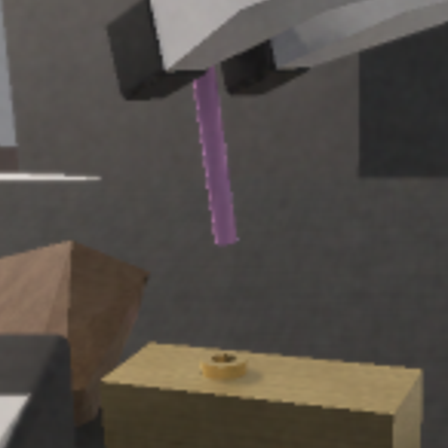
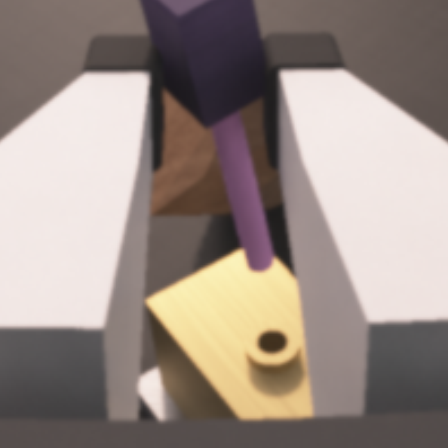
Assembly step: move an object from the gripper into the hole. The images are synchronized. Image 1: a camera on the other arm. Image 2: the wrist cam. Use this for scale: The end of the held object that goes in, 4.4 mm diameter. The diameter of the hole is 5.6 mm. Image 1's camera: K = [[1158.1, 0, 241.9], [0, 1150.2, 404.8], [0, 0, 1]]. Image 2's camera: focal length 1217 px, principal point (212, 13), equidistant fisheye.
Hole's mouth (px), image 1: (224, 358)
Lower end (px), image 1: (226, 241)
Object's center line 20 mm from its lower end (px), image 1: (213, 143)
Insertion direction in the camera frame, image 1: [0.03, 0.92, 0.38]
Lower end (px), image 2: (260, 262)
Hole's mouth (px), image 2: (272, 341)
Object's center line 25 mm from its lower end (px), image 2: (233, 152)
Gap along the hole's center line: 27 mm
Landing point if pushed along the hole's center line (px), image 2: (267, 359)
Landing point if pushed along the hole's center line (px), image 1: (230, 364)

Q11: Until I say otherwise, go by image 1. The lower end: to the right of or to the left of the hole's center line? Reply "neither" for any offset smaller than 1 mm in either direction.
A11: Right

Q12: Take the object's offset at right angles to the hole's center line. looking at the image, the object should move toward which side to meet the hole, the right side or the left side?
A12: the left side

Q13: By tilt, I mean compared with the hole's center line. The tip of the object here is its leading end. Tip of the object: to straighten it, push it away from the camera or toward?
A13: Toward

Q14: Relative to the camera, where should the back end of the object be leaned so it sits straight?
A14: Away from the camera

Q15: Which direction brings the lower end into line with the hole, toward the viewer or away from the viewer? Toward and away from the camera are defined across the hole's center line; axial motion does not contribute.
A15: Away

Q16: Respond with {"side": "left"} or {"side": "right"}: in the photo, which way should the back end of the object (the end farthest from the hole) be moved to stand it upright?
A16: {"side": "right"}
